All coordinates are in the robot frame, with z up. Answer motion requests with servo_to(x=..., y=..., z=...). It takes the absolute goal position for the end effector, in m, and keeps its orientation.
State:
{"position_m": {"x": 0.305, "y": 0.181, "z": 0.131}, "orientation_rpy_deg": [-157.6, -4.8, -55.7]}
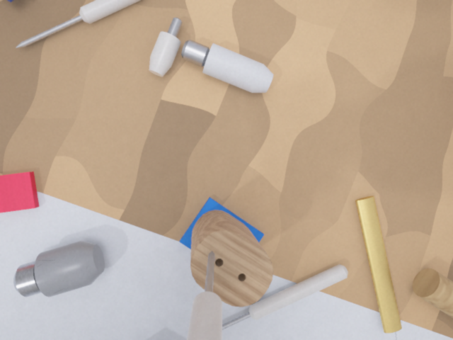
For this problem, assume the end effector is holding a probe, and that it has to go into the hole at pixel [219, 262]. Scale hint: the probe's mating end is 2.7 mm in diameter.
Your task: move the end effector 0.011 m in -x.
servo_to(x=0.294, y=0.181, z=0.131)
